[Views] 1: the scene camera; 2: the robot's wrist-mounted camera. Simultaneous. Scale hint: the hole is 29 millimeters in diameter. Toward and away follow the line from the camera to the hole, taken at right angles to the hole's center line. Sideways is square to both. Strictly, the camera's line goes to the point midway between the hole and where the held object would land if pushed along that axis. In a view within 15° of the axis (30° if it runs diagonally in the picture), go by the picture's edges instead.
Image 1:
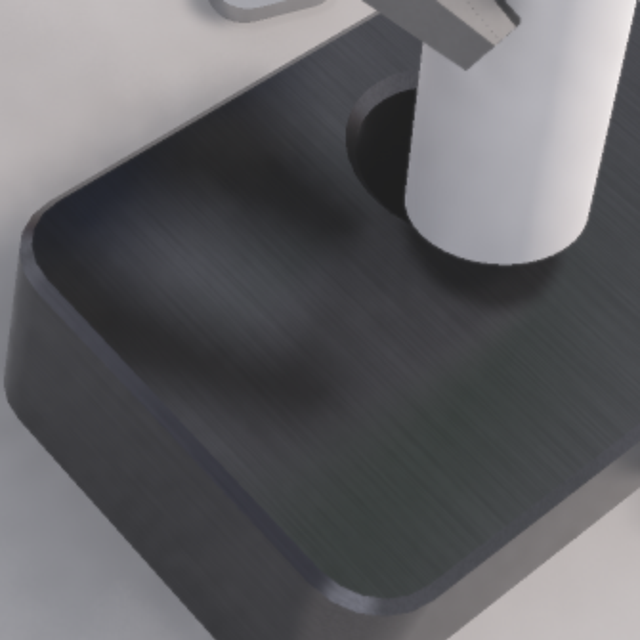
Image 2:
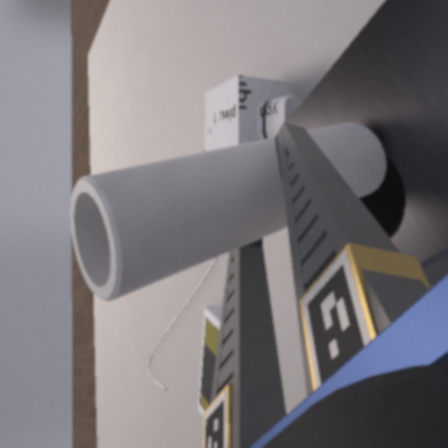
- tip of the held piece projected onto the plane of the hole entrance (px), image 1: (489, 216)
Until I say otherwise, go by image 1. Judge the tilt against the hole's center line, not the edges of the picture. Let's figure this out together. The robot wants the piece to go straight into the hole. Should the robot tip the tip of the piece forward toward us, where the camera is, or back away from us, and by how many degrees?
Back away from us, 5.3 degrees.
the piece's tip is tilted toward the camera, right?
yes
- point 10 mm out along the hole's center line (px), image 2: (344, 195)
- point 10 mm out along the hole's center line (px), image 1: (476, 105)
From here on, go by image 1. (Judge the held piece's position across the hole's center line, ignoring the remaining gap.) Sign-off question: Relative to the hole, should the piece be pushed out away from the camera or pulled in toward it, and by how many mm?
Out away from the camera, 9.2 mm
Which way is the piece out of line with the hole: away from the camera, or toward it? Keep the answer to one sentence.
It is out of line toward the camera.
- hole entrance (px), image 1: (455, 151)
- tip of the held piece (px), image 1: (495, 203)
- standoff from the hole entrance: 3.1 mm
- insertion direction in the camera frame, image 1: [-0.08, 0.50, 0.86]
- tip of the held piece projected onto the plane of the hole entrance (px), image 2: (359, 158)
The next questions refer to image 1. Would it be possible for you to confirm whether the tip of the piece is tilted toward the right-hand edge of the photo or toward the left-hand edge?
It is tilted toward the right-hand edge.
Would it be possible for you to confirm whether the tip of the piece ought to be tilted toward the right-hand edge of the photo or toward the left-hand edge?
It ought to be tilted toward the left-hand edge.
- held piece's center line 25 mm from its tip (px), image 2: (305, 173)
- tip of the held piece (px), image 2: (352, 158)
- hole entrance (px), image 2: (365, 194)
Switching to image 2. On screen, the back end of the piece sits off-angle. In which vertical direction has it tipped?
Down
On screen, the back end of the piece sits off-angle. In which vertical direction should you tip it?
Up
